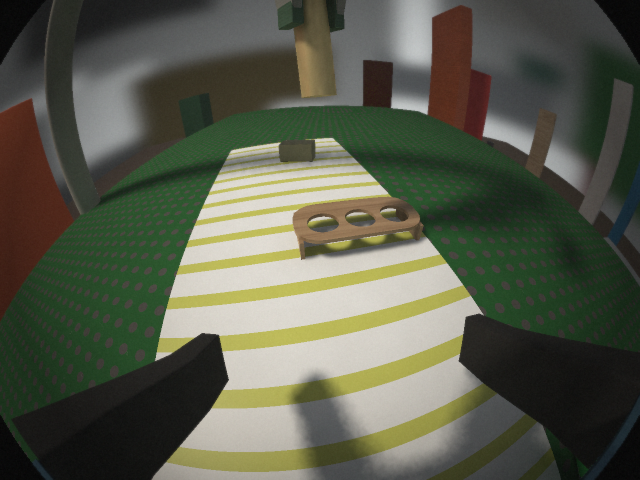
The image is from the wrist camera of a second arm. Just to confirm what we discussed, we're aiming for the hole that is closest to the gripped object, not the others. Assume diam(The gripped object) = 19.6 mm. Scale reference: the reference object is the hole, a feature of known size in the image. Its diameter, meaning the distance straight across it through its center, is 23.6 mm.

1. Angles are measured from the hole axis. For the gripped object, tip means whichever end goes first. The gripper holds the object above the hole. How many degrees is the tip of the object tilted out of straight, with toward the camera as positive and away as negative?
+6°
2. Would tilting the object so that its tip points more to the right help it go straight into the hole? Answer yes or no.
no
